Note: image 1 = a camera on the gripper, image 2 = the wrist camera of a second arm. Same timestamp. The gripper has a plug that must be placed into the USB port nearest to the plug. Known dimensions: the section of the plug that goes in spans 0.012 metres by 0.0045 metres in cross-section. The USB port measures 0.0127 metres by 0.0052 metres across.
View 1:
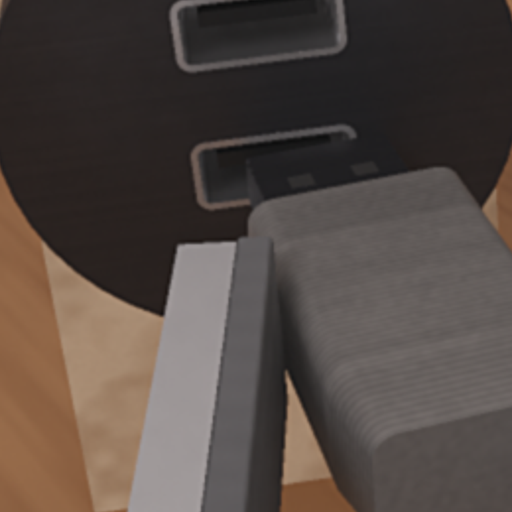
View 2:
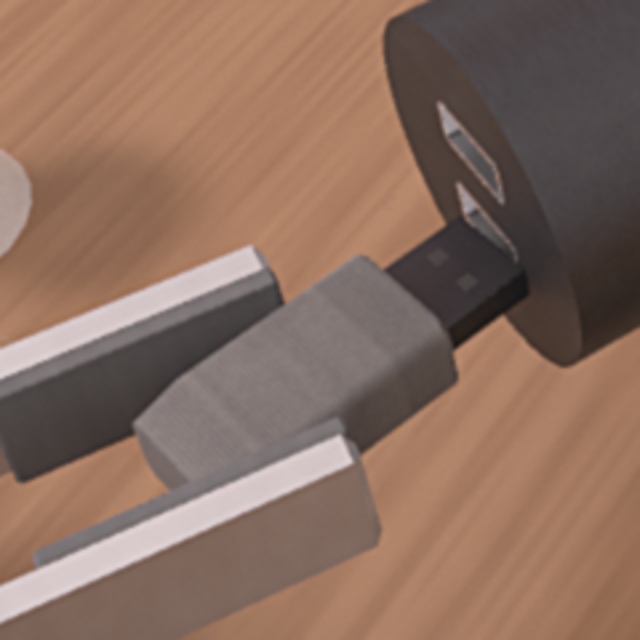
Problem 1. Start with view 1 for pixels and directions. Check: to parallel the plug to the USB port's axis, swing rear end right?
no
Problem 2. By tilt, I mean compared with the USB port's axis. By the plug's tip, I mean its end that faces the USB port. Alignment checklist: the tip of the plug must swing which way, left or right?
right
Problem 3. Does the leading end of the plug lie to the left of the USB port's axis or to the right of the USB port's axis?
right
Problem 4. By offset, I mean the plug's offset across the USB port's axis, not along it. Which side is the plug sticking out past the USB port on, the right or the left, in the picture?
right
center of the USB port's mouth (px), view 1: (276, 167)
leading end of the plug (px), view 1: (317, 167)
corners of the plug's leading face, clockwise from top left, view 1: (244, 157), (384, 130), (387, 177), (249, 204)
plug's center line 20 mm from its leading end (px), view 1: (385, 289)
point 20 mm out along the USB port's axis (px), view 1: (296, 295)
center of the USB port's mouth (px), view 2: (489, 232)
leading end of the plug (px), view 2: (495, 254)
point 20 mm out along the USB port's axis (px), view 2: (331, 318)
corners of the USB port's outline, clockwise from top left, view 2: (459, 184), (513, 249), (520, 281), (466, 216)
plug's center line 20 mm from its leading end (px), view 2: (351, 358)
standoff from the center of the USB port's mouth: 1 mm
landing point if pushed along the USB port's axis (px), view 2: (503, 249)
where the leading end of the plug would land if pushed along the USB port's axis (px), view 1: (315, 161)
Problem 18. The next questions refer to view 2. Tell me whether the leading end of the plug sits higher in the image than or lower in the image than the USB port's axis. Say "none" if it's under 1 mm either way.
lower
